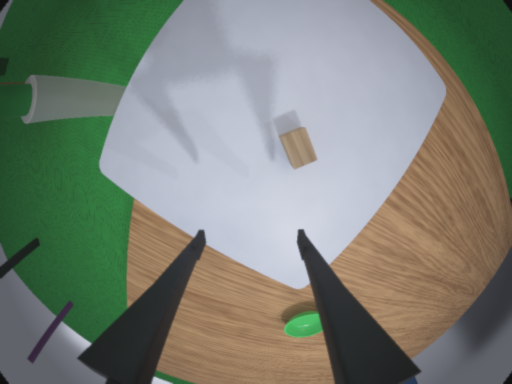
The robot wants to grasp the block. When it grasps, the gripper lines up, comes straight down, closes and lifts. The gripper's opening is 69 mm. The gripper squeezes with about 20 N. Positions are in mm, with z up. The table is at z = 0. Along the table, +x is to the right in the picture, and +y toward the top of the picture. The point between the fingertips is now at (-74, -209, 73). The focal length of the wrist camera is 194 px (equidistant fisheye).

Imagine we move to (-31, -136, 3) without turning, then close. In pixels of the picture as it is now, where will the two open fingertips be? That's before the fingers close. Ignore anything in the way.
(262, 132) and (330, 133)

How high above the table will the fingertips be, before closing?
3 mm

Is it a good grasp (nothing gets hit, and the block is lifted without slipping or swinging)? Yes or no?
Yes

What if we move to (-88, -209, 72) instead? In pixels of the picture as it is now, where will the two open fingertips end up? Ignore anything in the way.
(189, 234) and (278, 235)

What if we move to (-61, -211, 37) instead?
(229, 217) and (304, 216)

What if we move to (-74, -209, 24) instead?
(218, 209) and (288, 208)

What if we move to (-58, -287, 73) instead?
(233, 302) and (303, 301)
